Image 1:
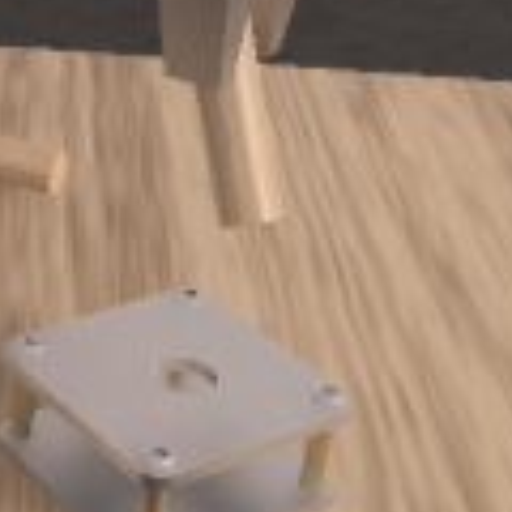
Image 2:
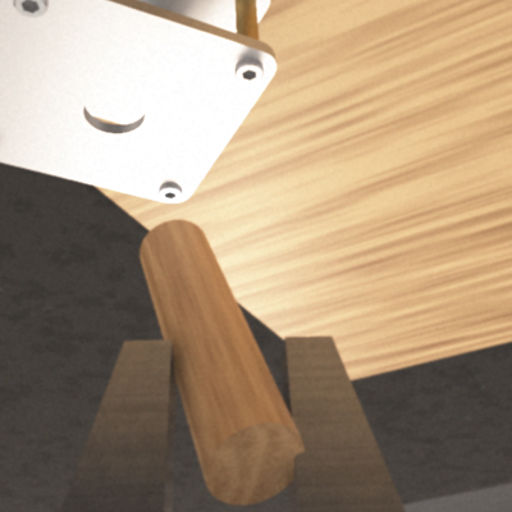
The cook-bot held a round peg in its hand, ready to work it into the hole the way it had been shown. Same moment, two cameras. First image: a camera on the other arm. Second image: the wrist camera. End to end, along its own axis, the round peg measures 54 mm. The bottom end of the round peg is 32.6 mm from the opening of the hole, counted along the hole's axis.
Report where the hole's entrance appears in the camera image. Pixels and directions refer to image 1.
(184,375)
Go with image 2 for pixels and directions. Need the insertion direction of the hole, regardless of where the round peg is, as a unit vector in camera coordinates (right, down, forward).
[-0.03, -0.74, 0.67]
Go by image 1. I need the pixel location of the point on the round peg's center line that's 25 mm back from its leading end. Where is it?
(231,104)
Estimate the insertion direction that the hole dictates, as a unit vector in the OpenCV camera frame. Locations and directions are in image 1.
[-0.06, 0.87, 0.49]
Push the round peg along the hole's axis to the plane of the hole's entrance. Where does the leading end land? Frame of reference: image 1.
(230,354)
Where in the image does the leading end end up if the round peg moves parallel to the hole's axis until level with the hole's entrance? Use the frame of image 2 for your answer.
(179,125)
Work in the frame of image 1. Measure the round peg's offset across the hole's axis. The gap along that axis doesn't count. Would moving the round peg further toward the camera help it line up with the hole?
Yes
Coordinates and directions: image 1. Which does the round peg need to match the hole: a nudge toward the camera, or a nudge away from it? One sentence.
It needs a nudge toward the camera.
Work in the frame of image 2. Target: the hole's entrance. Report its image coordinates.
(114,114)
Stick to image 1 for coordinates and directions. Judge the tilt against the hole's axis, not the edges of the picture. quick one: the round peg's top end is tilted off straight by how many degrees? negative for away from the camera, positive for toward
-24°
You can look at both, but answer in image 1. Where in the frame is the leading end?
(251,222)
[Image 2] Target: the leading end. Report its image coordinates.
(174,249)
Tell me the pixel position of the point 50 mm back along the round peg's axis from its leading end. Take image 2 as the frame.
(246,440)
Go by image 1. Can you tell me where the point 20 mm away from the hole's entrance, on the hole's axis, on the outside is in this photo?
(196,295)
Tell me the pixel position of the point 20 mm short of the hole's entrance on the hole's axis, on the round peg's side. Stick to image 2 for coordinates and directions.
(105,186)
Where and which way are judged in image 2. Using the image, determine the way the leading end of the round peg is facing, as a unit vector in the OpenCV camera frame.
[-0.28, -0.34, 0.90]
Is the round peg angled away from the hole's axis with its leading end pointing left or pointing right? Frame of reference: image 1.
right
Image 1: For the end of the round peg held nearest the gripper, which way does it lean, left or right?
left
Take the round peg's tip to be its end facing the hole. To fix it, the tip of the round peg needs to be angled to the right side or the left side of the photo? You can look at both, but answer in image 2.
It needs to be angled to the right side.
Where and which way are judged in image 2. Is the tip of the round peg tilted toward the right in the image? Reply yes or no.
no
